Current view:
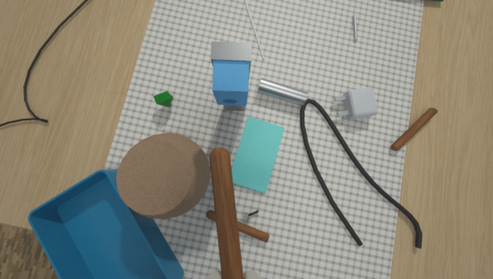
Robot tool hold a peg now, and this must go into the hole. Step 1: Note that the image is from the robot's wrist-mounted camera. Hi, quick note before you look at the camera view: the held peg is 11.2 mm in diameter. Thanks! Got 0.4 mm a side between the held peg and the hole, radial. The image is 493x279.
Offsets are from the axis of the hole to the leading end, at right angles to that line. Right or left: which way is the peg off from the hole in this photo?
It's off to the left.

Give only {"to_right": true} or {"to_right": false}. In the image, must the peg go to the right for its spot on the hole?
{"to_right": true}

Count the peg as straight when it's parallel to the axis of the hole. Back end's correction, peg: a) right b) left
b

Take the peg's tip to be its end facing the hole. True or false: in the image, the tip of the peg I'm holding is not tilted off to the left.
False

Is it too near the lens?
Yes
